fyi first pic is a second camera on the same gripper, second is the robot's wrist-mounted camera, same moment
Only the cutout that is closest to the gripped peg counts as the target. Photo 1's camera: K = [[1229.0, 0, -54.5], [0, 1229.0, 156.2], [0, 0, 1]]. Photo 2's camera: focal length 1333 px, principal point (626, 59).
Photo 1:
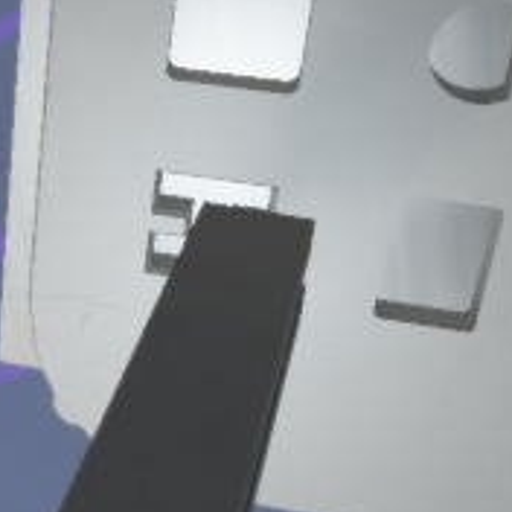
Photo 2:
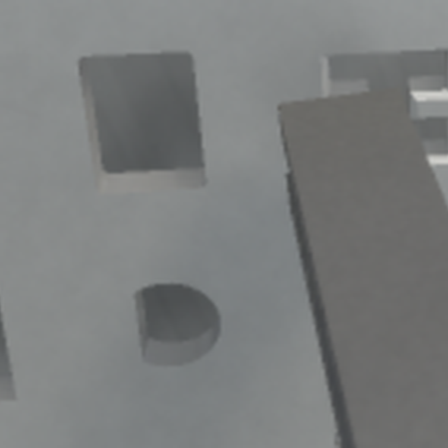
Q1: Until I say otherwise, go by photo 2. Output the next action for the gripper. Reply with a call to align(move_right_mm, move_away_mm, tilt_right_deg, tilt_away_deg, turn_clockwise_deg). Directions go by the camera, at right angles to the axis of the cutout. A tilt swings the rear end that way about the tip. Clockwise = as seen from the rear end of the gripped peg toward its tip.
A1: align(3.8, -0.5, -7, 0, 2)
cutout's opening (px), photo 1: (209, 231)
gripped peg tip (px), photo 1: (253, 257)
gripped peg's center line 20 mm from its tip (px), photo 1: (208, 385)
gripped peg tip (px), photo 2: (343, 146)
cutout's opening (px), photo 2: (390, 110)
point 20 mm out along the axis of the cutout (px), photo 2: (403, 243)
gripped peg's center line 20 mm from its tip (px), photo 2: (387, 290)
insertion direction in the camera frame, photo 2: [-0.20, -0.41, 0.89]
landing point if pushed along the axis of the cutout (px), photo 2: (342, 119)
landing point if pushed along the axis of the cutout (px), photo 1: (254, 232)
